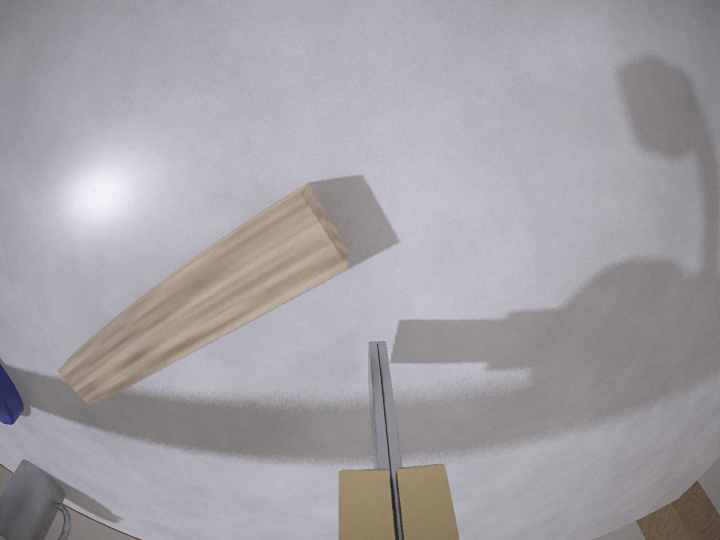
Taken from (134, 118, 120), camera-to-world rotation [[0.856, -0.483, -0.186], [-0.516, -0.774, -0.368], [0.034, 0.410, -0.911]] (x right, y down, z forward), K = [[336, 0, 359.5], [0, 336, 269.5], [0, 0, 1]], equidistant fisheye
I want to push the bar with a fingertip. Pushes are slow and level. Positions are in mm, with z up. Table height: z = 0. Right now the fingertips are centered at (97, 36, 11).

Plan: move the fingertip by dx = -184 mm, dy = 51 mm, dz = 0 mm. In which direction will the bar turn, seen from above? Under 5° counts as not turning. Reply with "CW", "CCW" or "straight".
straight
